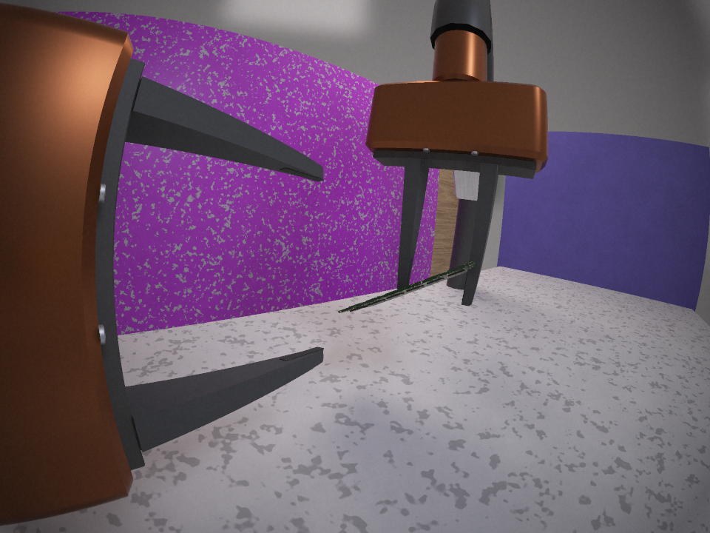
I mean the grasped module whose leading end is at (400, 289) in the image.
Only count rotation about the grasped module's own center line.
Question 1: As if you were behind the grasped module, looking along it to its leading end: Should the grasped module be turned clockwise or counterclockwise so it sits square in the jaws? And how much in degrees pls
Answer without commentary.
30.4 degrees counterclockwise
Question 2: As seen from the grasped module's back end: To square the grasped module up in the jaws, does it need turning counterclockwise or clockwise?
counterclockwise
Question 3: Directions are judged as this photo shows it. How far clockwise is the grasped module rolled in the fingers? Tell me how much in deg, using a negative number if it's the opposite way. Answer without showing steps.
-30.4
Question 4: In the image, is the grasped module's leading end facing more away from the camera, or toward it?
toward
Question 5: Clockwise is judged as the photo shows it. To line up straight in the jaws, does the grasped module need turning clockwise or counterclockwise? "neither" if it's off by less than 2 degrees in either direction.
clockwise
